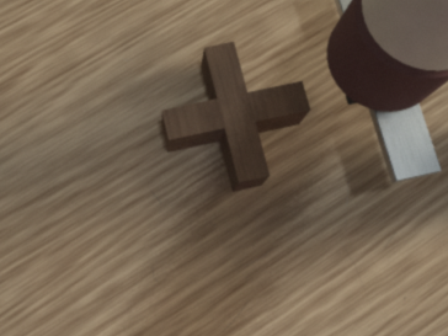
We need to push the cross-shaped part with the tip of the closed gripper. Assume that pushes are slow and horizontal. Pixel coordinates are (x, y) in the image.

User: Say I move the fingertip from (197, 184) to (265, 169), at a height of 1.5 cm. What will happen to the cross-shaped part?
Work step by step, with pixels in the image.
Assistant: In the image, it goes mostly right.
The center of mass is at (233, 117).
The push's line passes below the center of mass.
Pushing right, below the center of mass, turns it counterclockwise.
Answer: It slides, and turns counterclockwise by about 25° (seen from above).
